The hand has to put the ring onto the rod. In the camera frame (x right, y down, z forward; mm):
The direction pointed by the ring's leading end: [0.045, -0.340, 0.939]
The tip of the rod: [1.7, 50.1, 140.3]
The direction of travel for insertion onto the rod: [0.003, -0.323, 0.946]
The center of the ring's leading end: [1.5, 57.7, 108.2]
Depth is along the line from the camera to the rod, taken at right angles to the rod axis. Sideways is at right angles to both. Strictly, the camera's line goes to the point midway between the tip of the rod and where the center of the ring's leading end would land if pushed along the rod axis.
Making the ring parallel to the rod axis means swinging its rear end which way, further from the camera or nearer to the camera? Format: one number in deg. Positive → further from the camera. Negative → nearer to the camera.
-1
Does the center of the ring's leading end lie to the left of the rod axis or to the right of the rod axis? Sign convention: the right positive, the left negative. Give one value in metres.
0.000
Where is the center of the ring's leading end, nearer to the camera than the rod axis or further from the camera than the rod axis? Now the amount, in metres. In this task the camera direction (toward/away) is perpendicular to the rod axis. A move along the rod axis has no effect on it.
nearer, 0.003 m
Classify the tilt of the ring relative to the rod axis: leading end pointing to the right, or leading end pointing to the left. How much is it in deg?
right, 2°
